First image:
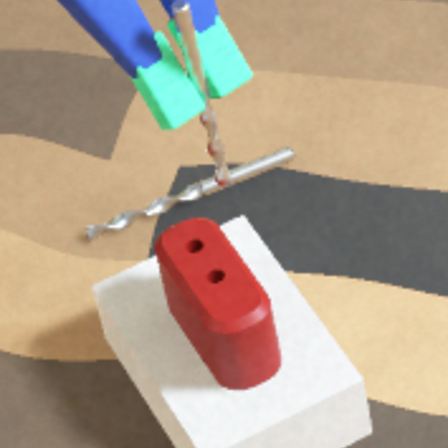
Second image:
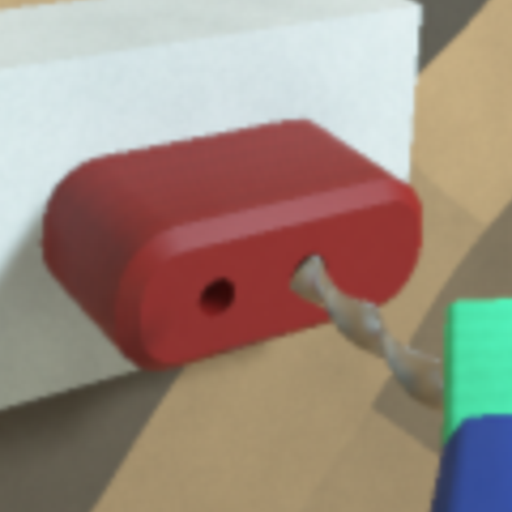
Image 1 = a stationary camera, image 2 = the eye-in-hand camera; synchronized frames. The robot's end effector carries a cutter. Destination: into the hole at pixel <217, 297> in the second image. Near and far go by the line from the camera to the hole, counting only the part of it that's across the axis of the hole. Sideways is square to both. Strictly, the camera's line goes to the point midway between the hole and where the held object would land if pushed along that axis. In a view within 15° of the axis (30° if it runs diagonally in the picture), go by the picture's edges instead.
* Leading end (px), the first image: [223, 183]
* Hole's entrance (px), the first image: [194, 246]
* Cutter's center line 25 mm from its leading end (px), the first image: [205, 108]
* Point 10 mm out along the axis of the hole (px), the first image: [187, 216]
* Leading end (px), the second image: [304, 273]
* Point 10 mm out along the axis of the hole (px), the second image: [263, 340]
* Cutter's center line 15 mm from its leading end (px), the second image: [391, 348]
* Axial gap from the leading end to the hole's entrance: 15.9 mm
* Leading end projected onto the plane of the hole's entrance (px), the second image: [227, 209]
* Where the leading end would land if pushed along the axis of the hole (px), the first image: [233, 230]
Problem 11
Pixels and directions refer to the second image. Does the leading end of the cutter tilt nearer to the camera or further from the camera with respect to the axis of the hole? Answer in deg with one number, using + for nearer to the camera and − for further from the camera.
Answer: 1
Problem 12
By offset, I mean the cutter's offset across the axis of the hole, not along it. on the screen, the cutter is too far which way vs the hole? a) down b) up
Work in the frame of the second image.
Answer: b
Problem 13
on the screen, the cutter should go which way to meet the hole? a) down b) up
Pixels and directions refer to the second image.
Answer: a
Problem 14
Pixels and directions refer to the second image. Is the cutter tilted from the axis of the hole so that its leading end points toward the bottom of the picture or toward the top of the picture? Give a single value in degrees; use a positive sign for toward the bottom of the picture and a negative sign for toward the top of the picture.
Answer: -1
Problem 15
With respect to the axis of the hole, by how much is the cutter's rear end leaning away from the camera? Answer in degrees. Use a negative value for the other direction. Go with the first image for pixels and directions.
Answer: -1
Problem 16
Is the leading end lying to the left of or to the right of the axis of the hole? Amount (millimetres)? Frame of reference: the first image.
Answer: Right, 9.8 mm
